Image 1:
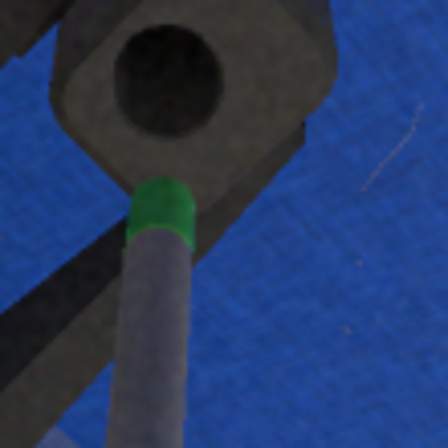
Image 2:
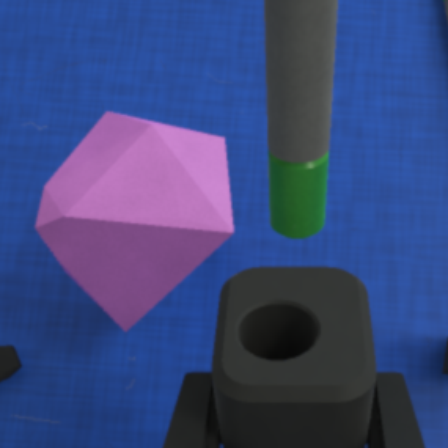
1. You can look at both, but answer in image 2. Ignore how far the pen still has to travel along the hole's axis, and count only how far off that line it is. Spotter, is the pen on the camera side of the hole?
Yes

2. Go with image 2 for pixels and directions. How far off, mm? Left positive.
-3.5 mm

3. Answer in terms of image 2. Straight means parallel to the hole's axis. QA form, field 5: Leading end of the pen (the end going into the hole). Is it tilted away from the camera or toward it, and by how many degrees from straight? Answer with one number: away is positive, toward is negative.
3°

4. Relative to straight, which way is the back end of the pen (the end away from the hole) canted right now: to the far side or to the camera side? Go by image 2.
Camera side
